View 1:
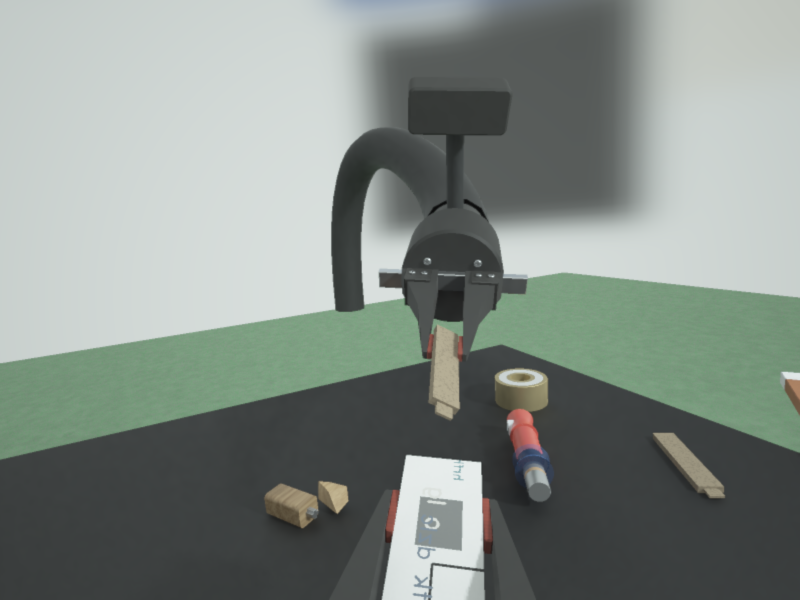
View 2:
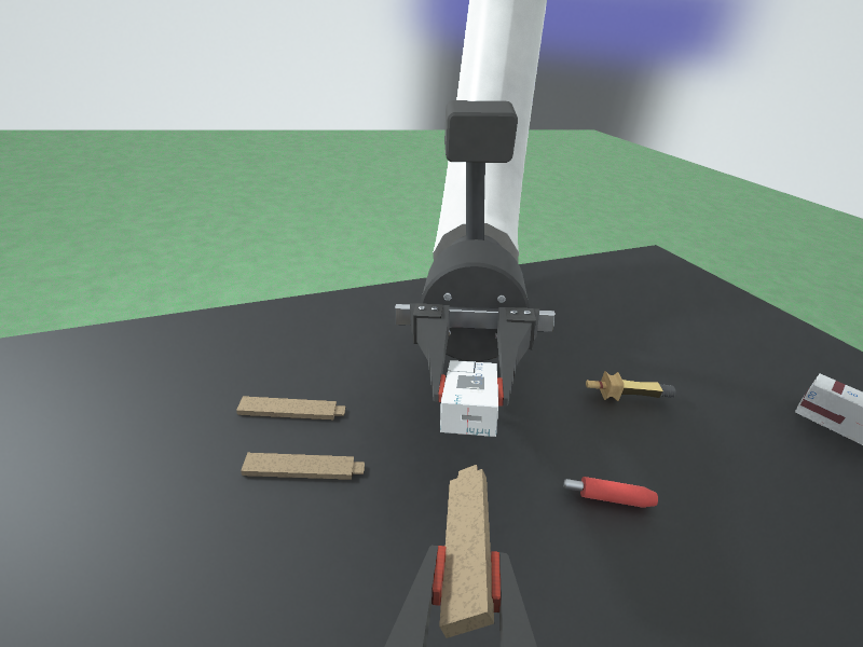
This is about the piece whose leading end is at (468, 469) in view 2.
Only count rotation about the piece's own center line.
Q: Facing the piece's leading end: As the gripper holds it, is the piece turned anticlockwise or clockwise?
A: clockwise
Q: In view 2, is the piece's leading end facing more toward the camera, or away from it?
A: away
